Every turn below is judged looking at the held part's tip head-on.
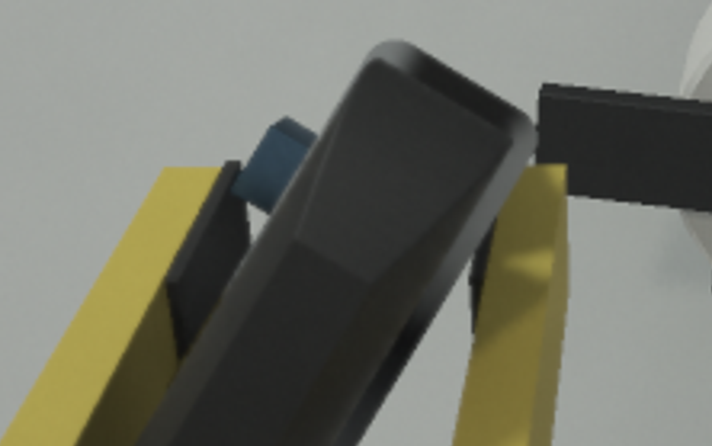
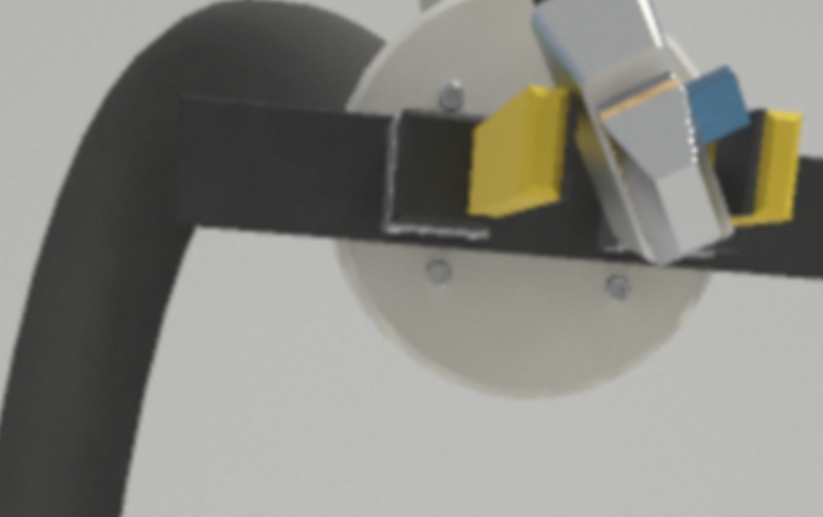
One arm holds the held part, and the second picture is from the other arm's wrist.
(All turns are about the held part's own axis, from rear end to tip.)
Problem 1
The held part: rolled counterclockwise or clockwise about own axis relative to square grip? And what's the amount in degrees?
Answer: Counterclockwise, 31.0°
